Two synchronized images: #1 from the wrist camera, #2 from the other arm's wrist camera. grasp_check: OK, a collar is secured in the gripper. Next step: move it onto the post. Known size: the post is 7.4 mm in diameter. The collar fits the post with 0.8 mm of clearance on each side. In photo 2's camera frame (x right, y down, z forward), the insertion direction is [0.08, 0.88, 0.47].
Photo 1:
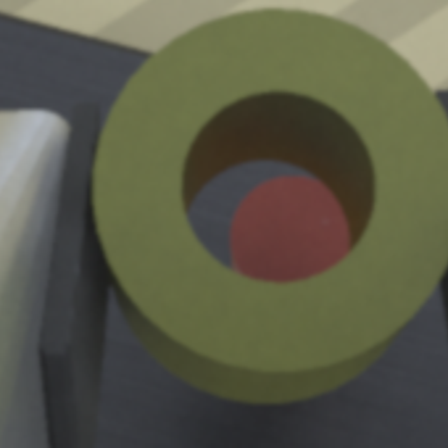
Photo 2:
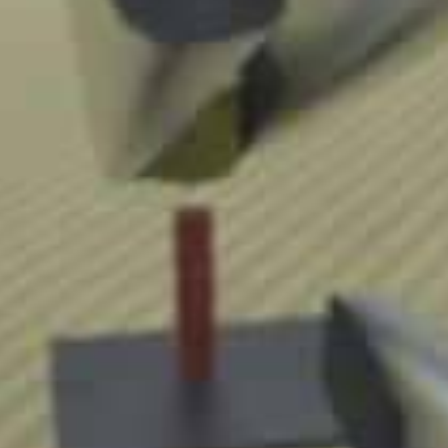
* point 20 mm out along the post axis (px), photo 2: (189, 104)
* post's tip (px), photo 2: (192, 212)
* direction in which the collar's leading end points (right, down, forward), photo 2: [0.05, 0.89, 0.46]
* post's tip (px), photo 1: (293, 237)
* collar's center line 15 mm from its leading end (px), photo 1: (278, 188)
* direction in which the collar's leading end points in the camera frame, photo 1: [-0.04, 0.24, 0.97]

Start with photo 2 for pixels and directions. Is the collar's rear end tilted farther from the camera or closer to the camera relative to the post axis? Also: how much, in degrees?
farther, 1 degree
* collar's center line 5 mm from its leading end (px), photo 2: (187, 140)
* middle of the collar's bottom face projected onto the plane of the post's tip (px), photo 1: (265, 270)
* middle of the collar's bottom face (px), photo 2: (187, 167)
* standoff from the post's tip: 9.5 mm
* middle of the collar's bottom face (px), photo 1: (265, 243)
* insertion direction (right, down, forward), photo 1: [-0.01, 0.23, 0.97]
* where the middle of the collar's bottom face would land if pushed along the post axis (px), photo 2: (188, 217)

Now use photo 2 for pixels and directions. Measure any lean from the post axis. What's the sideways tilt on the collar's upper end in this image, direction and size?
Right, 2°
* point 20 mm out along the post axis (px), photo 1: (300, 168)

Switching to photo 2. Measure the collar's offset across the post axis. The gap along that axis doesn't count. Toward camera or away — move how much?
2.4 mm away from the camera.

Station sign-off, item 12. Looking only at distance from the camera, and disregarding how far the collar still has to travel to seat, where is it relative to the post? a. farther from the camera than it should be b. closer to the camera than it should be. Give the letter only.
b

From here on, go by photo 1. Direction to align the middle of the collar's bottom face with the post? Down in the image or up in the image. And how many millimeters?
up, 1.9 mm

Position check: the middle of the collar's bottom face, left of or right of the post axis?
left

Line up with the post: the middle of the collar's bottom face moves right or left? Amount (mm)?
right, 1.6 mm
